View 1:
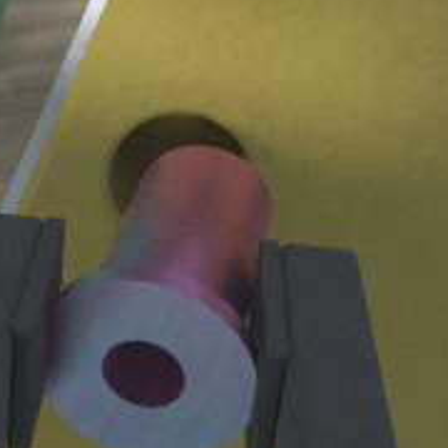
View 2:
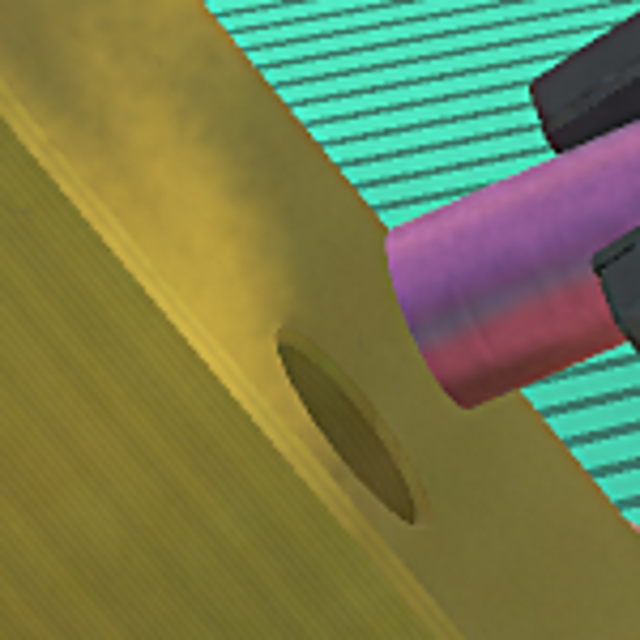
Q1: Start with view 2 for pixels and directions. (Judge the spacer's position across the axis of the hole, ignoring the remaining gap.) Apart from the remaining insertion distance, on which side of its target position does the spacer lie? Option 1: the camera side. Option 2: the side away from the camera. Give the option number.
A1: 2
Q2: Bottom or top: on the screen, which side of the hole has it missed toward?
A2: top
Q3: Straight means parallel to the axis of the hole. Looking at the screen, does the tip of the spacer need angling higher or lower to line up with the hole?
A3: Lower
